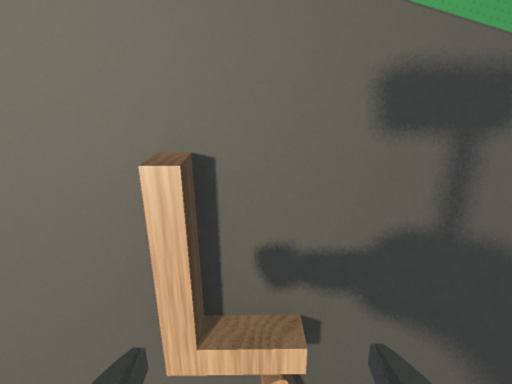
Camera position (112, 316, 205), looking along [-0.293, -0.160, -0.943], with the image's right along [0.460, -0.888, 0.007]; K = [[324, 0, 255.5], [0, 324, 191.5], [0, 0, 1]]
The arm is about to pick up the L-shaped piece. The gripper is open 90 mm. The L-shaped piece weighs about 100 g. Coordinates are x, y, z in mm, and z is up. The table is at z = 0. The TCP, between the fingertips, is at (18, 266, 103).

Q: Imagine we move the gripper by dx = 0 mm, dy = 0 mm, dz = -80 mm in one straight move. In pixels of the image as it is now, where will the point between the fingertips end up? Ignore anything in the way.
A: (256, 254)

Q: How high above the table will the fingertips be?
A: 23 mm

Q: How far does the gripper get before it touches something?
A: About 70 mm

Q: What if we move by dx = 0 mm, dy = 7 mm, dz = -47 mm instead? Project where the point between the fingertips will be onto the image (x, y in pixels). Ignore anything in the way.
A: (246, 280)

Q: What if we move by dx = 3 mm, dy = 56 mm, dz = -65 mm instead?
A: (171, 223)

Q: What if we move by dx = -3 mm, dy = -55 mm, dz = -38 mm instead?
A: (342, 338)

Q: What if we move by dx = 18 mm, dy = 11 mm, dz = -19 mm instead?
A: (254, 285)

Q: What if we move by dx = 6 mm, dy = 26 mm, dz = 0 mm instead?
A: (204, 321)

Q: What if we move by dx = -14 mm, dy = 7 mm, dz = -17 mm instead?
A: (230, 340)
